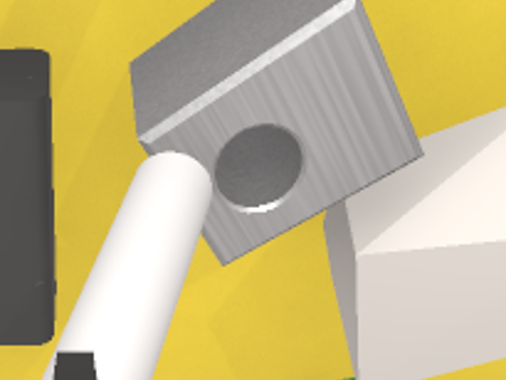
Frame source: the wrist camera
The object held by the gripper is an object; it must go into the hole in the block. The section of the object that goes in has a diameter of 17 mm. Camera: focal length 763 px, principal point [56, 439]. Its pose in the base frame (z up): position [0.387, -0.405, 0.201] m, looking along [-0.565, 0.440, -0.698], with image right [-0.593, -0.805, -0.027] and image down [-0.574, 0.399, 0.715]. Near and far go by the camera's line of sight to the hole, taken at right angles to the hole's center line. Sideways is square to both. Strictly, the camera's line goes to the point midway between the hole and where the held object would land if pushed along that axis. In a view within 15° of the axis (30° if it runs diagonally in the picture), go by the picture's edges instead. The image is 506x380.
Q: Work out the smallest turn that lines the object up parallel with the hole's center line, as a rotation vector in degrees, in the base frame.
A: [16, -5, 0]
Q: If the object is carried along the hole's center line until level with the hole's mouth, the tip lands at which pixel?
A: [172, 178]
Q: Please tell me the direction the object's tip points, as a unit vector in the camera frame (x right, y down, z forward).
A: [0.31, -0.74, 0.60]
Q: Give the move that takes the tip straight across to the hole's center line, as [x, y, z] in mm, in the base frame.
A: [-9.1, -15.9, 0.0]
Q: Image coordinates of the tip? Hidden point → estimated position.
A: [173, 186]
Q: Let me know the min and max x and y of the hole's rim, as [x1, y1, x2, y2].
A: [215, 127, 303, 209]
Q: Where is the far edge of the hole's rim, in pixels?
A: [266, 206]
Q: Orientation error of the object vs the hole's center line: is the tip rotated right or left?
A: Right
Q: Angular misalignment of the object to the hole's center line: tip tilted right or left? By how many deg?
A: Right, 17 degrees
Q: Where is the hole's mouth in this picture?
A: [258, 170]
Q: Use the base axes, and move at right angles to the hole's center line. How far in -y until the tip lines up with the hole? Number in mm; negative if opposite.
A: 16
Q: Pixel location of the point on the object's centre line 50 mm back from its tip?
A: [111, 343]
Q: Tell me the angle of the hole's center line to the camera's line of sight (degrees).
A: 29 degrees
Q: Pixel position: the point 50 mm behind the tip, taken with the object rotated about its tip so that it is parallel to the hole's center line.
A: [197, 331]
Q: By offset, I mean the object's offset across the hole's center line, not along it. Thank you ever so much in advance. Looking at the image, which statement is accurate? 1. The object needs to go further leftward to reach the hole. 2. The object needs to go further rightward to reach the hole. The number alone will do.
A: 2
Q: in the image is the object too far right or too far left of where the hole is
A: too far left
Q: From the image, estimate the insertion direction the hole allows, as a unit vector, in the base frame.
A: [0.00, 0.00, -1.00]
